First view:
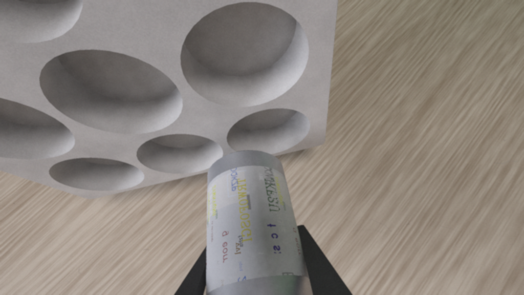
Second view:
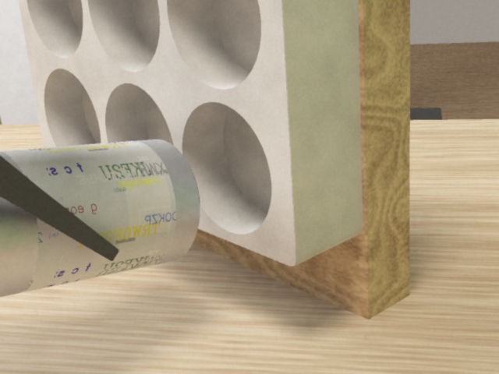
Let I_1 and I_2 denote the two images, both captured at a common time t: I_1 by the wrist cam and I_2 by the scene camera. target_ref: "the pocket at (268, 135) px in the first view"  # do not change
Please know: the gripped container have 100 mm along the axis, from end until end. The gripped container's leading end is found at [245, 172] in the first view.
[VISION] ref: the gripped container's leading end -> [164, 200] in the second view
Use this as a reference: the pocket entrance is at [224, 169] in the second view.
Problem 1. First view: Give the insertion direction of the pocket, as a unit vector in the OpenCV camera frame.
[-0.16, -0.86, 0.48]
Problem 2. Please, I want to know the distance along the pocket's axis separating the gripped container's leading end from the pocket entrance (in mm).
18.3 mm
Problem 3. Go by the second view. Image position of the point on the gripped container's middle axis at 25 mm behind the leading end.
[119, 206]
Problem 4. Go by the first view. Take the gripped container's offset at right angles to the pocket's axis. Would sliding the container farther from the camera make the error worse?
Yes
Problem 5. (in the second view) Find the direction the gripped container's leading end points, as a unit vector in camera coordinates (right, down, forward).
[0.73, -0.10, 0.67]
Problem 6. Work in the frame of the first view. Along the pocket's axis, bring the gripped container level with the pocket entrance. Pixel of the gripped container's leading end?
[242, 151]
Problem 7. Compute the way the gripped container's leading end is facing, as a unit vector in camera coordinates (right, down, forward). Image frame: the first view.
[-0.14, -0.76, 0.64]
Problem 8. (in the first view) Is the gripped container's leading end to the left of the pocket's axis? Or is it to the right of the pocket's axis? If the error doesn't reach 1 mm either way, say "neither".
Left
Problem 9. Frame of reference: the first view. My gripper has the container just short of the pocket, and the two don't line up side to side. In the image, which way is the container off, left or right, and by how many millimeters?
Left, 22.1 mm
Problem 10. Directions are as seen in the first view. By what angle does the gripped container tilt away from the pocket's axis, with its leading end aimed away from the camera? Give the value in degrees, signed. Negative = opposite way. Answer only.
10.9
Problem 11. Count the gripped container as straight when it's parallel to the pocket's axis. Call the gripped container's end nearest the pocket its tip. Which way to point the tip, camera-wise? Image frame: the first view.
Toward the camera.
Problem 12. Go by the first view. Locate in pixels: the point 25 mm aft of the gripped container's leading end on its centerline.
[249, 201]
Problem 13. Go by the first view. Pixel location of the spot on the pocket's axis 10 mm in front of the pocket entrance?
[271, 146]
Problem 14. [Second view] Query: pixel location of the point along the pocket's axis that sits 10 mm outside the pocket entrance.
[207, 175]
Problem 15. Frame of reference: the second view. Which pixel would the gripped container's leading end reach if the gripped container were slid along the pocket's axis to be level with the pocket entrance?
[194, 189]
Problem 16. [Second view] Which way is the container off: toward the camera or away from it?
Away from the camera, 28.5 mm.
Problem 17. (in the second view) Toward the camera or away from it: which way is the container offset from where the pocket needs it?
Away
